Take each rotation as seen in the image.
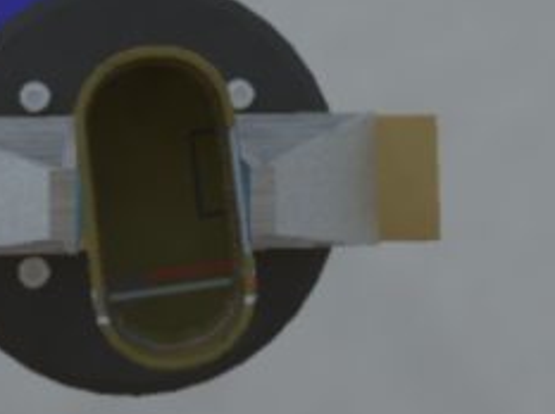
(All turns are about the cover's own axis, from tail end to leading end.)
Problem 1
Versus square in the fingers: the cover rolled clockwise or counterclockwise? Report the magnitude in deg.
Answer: Counterclockwise, 6 degrees
